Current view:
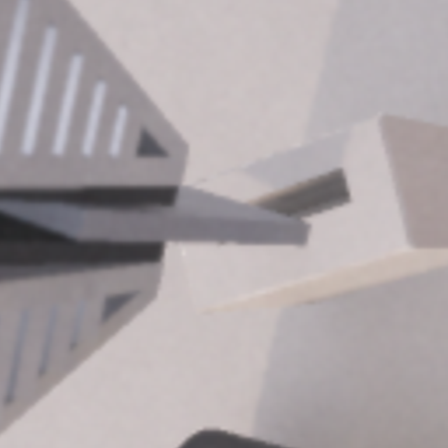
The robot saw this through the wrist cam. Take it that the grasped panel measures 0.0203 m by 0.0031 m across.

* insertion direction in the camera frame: [0.61, -0.02, 0.79]
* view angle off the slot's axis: 33 degrees
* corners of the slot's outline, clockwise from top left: [212, 212], [343, 167], [351, 202], [219, 246]
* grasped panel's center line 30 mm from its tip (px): [119, 205]
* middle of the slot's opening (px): [279, 207]

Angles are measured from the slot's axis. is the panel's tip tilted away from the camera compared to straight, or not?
yes

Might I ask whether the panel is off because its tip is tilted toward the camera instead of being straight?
No
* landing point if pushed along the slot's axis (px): [256, 215]

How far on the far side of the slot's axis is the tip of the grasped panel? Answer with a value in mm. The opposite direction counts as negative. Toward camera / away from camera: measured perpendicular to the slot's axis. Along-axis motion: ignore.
4

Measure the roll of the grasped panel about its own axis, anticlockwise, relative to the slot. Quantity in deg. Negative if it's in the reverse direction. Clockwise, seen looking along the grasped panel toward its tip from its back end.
-31

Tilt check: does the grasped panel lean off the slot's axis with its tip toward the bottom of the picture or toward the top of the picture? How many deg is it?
down, 1 degree

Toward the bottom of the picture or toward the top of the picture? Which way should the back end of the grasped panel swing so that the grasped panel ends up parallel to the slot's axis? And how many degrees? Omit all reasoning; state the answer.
down, 1 degree

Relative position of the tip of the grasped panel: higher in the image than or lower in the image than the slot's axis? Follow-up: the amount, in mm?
lower, 1 mm

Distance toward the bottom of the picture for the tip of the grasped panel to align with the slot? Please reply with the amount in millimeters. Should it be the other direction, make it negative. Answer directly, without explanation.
-1
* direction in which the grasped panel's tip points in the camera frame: [0.53, -0.01, 0.84]
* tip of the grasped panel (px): [245, 214]
